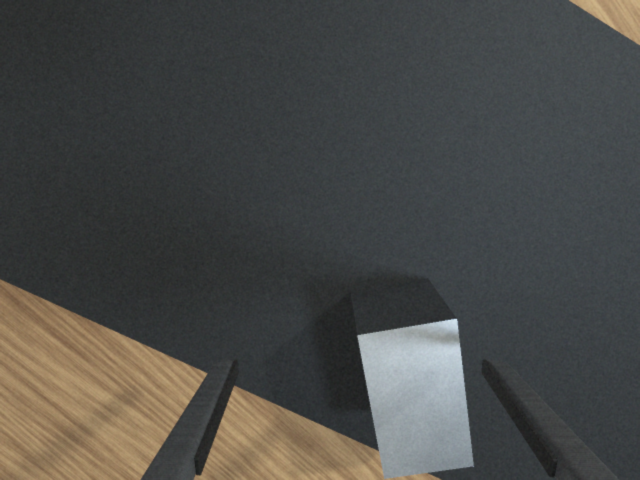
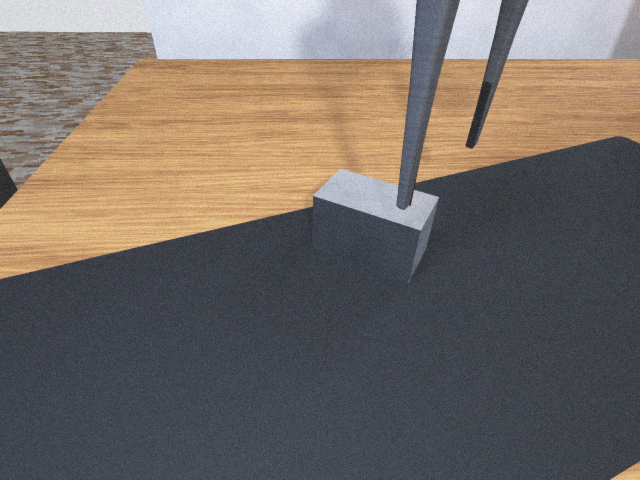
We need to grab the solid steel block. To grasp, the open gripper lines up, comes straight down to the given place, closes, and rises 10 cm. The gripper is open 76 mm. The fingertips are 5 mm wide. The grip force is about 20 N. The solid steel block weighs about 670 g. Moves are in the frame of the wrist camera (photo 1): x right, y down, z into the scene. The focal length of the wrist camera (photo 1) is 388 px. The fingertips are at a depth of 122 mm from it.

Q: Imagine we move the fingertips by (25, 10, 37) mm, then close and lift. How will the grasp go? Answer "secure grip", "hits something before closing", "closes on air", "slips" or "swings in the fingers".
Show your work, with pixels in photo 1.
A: Open fingertips: (318, 361) and (505, 361)
Their height above the table: 20 mm
Way in: clear.
The fingers overlap it by 19 mm from their tips.
Width at the pads: 35 mm
Once gripped, the pads press on it about 10° from head-on.
Weight: about 670 g
Center of mass: (407, 372), 6 mm horizontally from the middle of where it's gripped
The pads can hold that.
Answer: secure grip

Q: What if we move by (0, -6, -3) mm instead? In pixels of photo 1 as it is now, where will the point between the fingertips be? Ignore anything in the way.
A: (360, 348)
